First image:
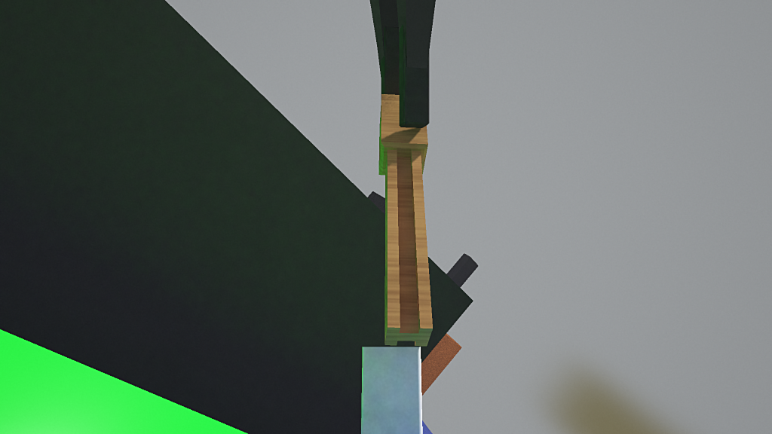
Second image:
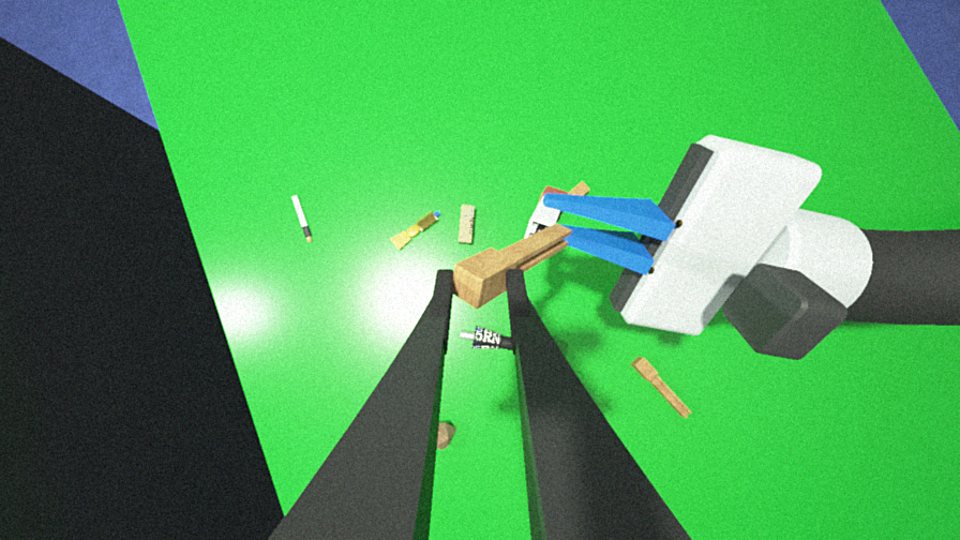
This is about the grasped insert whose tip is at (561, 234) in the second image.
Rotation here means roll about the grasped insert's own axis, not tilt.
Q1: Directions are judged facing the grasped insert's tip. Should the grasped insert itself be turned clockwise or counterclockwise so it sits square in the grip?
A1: Clockwise
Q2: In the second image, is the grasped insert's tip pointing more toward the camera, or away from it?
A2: Away
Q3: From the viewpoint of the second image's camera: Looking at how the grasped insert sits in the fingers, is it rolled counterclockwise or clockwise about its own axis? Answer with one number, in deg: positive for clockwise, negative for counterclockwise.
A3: 12
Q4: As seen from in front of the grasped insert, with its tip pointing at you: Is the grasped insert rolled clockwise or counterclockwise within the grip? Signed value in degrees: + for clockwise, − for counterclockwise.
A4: -12
